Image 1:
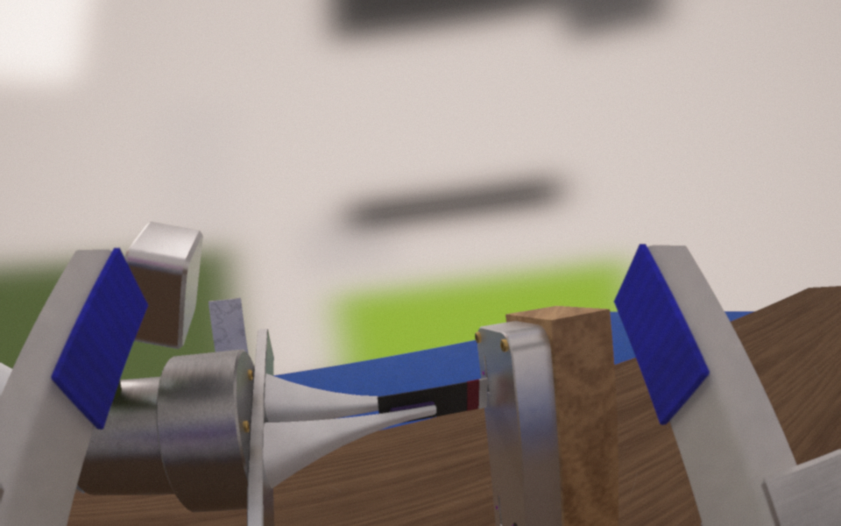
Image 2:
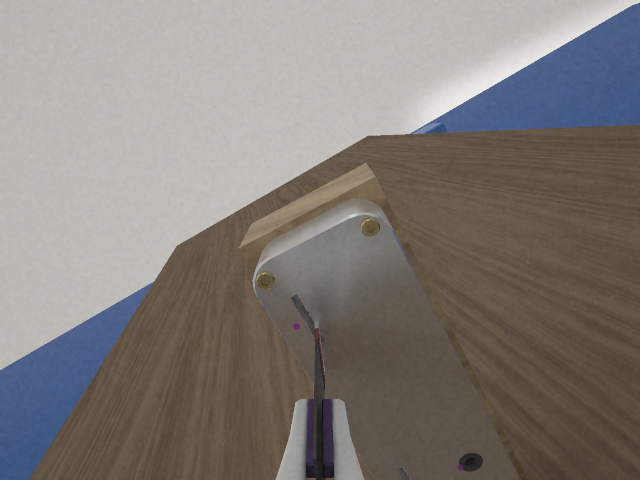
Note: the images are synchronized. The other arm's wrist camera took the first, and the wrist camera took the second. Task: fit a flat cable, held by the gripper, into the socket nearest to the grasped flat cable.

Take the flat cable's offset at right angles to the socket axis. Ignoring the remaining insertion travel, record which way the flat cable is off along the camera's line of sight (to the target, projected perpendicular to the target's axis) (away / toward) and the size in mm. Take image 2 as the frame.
Away, 8.4 mm

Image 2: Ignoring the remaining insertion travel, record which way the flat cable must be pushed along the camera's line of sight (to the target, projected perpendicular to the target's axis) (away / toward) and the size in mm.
Toward, 8.4 mm

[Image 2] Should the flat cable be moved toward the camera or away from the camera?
toward the camera

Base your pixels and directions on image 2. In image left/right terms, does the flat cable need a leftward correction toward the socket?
Yes

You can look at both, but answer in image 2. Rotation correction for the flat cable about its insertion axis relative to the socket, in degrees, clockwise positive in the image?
-22

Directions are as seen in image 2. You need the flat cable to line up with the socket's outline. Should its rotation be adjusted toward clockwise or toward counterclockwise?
It should be adjusted toward counterclockwise.

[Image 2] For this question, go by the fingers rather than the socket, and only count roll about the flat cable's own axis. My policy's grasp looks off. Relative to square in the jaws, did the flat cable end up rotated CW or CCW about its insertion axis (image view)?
CCW
